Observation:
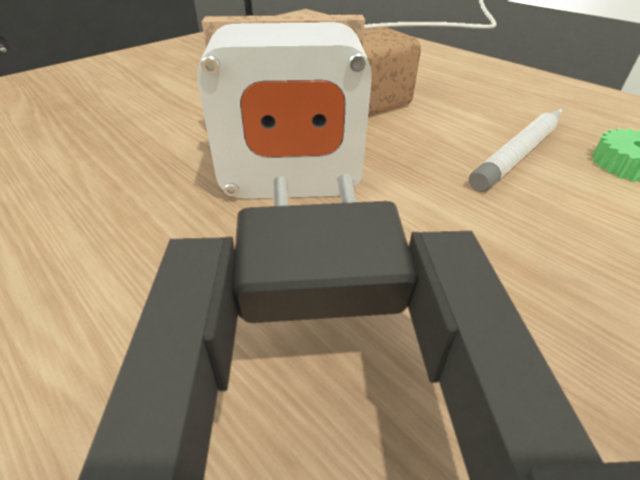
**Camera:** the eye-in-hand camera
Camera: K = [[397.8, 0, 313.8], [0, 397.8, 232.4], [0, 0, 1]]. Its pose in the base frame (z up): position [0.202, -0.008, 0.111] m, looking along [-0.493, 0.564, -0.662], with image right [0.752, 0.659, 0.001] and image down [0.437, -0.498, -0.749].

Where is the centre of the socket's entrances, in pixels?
[293, 121]
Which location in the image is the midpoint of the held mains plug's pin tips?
[312, 179]
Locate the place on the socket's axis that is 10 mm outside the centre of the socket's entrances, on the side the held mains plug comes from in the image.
[294, 134]
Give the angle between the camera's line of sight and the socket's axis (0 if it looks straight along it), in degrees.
26
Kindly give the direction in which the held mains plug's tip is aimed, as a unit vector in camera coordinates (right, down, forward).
[-0.08, -0.76, 0.65]
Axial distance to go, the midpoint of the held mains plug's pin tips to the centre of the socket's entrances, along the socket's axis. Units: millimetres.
39.9 mm
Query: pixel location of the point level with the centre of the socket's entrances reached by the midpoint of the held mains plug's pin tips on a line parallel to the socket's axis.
[307, 119]
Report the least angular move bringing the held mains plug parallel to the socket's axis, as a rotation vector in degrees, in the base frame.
[-6, -5, -2]
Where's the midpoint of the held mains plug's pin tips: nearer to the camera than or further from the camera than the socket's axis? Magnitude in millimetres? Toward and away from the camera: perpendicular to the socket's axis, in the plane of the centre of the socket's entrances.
0.6 mm nearer
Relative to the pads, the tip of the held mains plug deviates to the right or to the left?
left
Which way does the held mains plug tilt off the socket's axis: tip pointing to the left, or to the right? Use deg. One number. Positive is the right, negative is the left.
-1
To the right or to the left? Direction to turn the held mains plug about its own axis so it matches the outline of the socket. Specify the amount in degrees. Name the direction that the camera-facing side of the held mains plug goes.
0°
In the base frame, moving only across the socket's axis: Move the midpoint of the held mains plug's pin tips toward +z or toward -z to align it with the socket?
-z
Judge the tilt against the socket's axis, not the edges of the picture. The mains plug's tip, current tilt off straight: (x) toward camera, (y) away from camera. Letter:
x
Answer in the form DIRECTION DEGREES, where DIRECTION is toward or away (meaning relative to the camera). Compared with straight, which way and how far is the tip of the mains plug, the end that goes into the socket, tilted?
toward 8
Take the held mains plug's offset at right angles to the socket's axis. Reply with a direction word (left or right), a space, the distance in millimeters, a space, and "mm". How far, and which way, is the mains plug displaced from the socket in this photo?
right 5.1 mm
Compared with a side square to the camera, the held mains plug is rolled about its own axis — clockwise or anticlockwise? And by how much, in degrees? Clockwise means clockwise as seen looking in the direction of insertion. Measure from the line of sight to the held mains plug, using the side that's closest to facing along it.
5° clockwise
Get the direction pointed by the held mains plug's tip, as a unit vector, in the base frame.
[-0.71, 0.69, 0.14]
